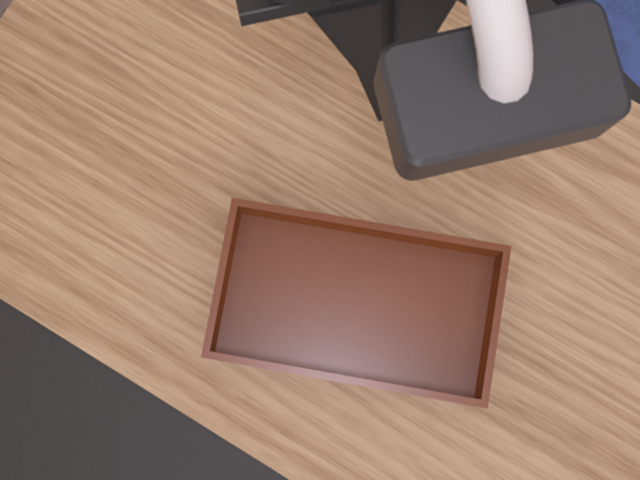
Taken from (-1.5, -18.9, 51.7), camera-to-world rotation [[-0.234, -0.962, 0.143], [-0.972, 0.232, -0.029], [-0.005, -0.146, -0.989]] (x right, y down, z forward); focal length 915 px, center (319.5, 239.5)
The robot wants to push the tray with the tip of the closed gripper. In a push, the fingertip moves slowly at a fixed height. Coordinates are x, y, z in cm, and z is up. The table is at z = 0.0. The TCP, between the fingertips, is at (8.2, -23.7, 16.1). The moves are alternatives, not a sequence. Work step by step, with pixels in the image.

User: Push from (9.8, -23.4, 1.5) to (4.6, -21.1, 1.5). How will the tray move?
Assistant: Center of mass: (356, 303)
Path: (355, 158) to (338, 257)
Looking along the push, its line passes 1.4 cm right of the center of mass.
Pushing on the right turns it counterclockwise.
Answer: It slides, and turns counterclockwise by about 10° (seen from above).

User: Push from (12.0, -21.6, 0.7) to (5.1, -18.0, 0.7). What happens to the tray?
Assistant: Center of mass: (356, 303)
Path: (315, 132) to (282, 262)
Looking along the push, its line passes 4.6 cm right of the center of mass.
Pushing on the right turns it counterclockwise.
Answer: It slides, and turns counterclockwise by about 20° (seen from above).
